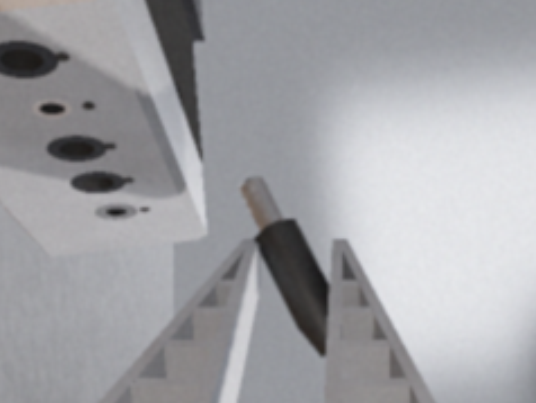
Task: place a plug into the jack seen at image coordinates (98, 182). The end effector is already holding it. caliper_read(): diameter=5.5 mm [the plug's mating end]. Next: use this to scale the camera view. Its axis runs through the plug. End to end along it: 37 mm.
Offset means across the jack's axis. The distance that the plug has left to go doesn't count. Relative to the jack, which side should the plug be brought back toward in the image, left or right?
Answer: Left
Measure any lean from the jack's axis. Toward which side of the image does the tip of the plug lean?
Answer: Left
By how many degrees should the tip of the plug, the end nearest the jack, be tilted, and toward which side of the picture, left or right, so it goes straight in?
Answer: 20° to the right
